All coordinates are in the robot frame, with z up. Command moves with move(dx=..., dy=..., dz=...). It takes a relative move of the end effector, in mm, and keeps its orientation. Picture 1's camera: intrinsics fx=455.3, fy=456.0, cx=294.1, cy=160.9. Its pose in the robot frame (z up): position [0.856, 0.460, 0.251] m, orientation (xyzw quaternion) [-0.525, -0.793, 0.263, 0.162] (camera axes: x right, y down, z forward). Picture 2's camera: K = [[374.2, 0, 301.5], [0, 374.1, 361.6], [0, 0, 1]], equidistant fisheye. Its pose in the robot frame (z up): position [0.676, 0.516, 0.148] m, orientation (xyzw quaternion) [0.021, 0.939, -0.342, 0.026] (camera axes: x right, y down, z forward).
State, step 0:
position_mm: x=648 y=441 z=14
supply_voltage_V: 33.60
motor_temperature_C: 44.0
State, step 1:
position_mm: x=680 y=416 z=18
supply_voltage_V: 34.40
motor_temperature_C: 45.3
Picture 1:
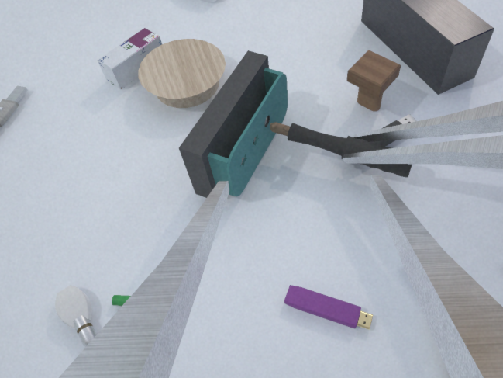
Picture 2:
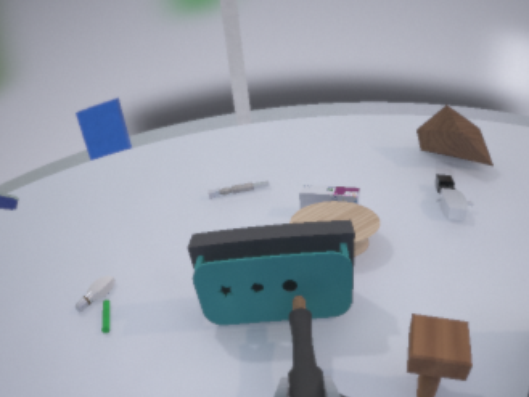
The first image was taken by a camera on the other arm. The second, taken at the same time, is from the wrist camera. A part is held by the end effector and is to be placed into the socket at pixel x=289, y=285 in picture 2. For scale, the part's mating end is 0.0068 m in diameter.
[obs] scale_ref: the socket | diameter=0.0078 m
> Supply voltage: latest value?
34.40 V

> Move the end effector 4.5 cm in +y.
move(dx=0, dy=45, dz=0)

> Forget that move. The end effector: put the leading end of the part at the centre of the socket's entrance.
move(dx=4, dy=0, dz=9)
